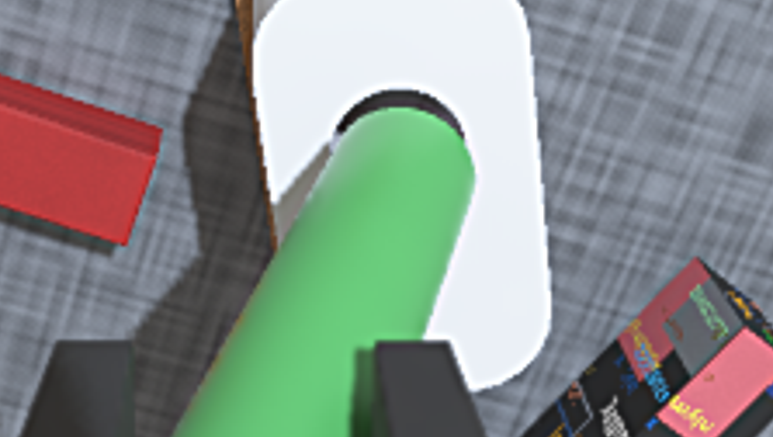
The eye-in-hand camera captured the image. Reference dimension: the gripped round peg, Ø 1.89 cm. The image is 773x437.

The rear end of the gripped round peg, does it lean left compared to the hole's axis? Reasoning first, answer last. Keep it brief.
Tip at (405, 169)
50 mm back along its center line: (317, 364)
If it were straight, that would be at (451, 334)
The difference has a component of 138.4 px left
At about 9.84 px/mm, that's 138.4 / 9.84 = 14.1 mm
Its rear end leans asin(14.1 / 50) = 16° that way, so its tip points right
Final answer: yes
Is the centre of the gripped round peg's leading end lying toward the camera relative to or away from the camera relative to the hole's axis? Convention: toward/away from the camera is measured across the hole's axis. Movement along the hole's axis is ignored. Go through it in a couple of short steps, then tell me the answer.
Tip at (405, 169), hole at (397, 154)
Gap along the axis ≈ 11.8 mm
Pushed straight in, it lands at (398, 140)
Its miss has a component of 13.5 px toward the camera
Scale that way ≈ 6.85 px/mm
Offset = 13.5 / 6.85 = 2.0 mm
Final answer: toward
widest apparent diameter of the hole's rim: 139 px
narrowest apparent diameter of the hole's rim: 129 px
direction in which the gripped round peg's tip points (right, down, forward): [0.27, -0.44, 0.86]
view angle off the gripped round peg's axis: 26 degrees
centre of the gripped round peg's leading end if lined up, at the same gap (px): (405, 183)
